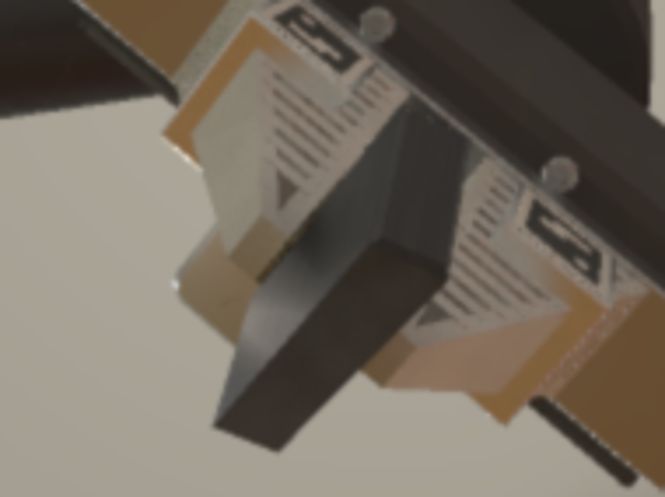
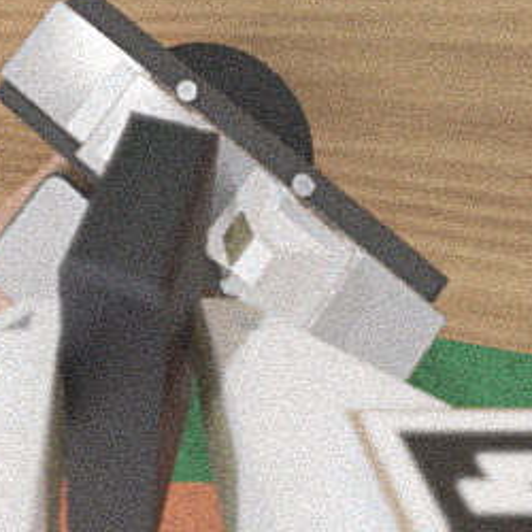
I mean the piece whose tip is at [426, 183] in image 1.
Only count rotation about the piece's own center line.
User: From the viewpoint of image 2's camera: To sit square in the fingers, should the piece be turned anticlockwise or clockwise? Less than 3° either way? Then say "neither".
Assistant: Anticlockwise
